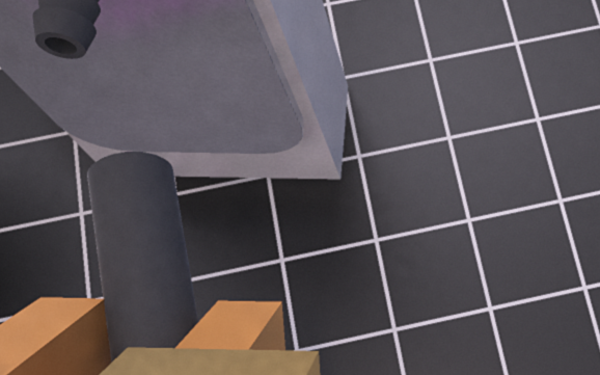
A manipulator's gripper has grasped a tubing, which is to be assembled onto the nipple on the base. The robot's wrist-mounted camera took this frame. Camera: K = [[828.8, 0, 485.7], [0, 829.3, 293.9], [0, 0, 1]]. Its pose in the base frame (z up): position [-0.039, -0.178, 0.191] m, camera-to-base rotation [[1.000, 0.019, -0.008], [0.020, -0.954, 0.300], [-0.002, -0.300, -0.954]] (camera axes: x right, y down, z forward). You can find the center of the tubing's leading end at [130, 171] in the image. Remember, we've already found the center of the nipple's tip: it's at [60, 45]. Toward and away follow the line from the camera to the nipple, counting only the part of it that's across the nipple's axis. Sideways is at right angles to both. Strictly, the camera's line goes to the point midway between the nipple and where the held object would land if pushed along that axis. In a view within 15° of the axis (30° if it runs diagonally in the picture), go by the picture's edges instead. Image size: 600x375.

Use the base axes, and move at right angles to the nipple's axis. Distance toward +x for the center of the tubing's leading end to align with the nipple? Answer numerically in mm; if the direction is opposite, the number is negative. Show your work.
Move to the right ≈ -11.9 mm, along [0.88, 0.00, -0.48]
Move away from the viewer ≈ 6.6 mm, along [-0.48, 0.00, -0.88]
x: -11.9 × 0.88 + 6.6 × -0.48 = -13.6 mm
So: -13.6
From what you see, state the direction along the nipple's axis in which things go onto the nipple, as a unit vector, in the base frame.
[0.00, 1.00, 0.00]
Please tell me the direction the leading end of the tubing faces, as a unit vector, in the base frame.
[-0.28, 0.96, -0.02]
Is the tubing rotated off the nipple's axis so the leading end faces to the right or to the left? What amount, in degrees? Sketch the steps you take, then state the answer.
Leading end at [130, 171]
20 mm back along its center line: [150, 300]
If it were straight, that would be at [108, 306]
The difference has a component of 38.3 px to the right
At about 8.05 px/mm, that's 38.3 / 8.05 = 4.8 mm
Its back end leans asin(4.8 / 20) = 14° that way, so its leading end points to the left
So: left, 14°
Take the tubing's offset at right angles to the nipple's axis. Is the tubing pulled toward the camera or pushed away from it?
pulled
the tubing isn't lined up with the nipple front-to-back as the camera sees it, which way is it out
forward, toward the camera
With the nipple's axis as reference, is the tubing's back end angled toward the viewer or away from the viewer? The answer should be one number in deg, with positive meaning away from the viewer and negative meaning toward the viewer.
-9
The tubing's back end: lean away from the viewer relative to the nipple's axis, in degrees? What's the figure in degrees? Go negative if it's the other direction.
-9
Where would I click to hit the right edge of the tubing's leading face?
[172, 172]
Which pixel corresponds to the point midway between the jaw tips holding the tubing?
[172, 345]
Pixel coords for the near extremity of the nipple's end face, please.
[61, 34]
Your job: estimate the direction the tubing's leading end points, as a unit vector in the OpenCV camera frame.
[-0.26, -0.92, 0.31]
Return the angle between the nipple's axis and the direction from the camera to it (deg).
60°
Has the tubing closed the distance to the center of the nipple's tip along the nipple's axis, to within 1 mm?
no
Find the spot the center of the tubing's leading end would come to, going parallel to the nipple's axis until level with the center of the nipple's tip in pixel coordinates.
[151, 47]
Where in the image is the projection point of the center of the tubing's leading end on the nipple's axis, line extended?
[35, 169]
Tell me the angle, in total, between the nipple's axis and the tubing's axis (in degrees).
16°
